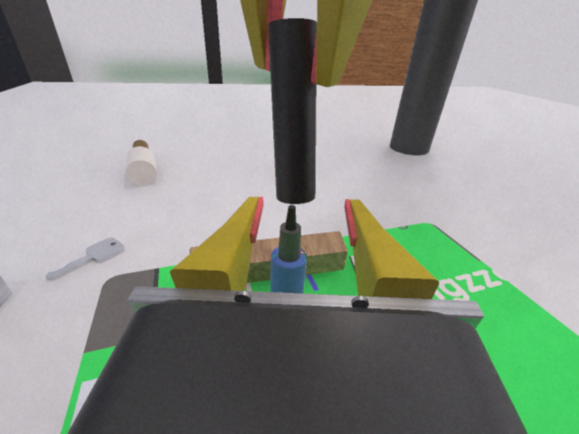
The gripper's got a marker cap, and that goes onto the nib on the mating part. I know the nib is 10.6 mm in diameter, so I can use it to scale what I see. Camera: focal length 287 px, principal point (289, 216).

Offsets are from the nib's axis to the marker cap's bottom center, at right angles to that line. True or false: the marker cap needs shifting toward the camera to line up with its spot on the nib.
False

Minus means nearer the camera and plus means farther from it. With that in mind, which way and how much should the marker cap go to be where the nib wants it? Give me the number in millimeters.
+9.0 mm

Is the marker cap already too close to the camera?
Yes

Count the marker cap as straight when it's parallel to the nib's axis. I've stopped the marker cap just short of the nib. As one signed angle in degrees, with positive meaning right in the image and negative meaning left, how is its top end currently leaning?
-5°

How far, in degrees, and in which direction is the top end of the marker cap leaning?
5° to the left

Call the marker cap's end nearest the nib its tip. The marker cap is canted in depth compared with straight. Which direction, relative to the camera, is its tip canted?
Toward the camera

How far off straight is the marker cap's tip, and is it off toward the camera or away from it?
9°, toward the camera

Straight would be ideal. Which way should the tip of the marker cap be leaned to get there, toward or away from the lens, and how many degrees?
Away from the lens, 9°

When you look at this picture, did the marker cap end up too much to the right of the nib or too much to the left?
right

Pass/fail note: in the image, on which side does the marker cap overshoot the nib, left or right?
Right

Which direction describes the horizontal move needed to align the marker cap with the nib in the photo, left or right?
Left
